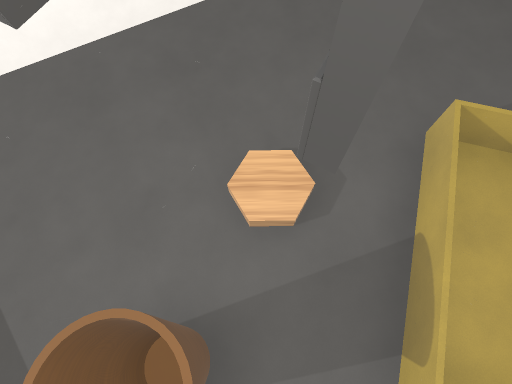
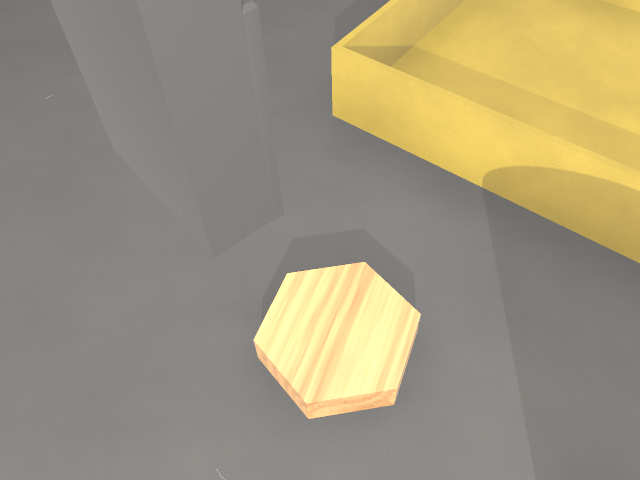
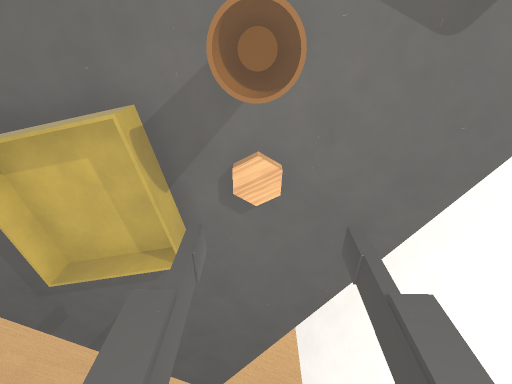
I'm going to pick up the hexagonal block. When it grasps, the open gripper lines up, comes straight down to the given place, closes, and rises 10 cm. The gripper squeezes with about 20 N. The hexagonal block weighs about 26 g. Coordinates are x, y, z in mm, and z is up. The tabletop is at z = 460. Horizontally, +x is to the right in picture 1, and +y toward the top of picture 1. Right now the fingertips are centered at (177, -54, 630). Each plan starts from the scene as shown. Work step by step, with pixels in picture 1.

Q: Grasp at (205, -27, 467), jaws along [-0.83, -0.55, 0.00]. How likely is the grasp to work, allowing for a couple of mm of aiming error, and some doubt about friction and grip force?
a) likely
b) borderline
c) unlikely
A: Open fingertips: (222, 221) and (309, 166)
Their height above the table: 7 mm
Way in: clear.
The fingers overlap it by 8 mm from their tips.
Width at the pads: 57 mm
Once gripped, the pads press on it head-on.
Weight: about 26 g
Center of mass: (270, 187), 2 mm horizontally from the middle of where it's gripped
The pads can hold that.
Answer: a

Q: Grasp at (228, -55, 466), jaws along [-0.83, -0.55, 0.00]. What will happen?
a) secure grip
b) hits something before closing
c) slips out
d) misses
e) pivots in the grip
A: Open fingertips: (254, 260) and (342, 200)
Their height above the table: 6 mm
Way in: clear.
The fingers overlap it by 9 mm from their tips.
They meet a corner or a slope.
That's too steep for friction to hold.
Answer: c

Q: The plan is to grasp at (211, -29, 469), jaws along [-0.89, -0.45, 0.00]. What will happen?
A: Open fingertips: (227, 218) and (321, 172)
Their height above the table: 9 mm
Way in: clear.
The fingers overlap it by 6 mm from their tips.
Width at the pads: 57 mm
Once gripped, the pads press on it head-on.
Weight: about 26 g
Center of mass: (270, 187), 8 mm horizontally from the middle of where it's gripped
The pads can hold that.
Answer: It's held firmly, and lifts cleanly.
